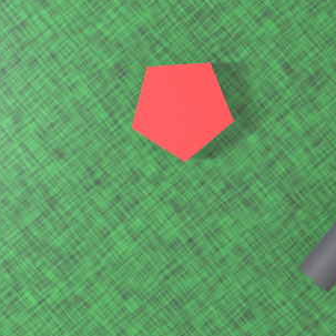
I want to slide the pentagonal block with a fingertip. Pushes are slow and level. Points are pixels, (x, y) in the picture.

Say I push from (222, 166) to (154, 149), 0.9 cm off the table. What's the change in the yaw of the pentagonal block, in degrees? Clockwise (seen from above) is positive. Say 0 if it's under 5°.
36
